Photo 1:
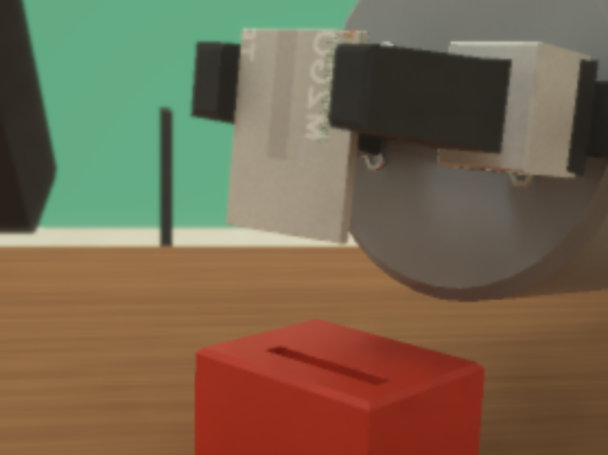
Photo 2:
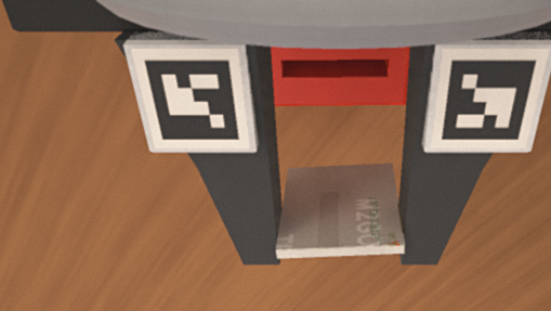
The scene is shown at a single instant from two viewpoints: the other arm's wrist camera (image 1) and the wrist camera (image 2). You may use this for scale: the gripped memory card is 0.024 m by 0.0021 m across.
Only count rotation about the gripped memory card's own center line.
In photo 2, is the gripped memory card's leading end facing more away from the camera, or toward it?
Away

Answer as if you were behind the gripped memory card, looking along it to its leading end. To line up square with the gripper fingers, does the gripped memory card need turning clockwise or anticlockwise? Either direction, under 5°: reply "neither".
neither

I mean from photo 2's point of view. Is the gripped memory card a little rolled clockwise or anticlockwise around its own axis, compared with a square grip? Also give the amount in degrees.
Anticlockwise, 3.0°
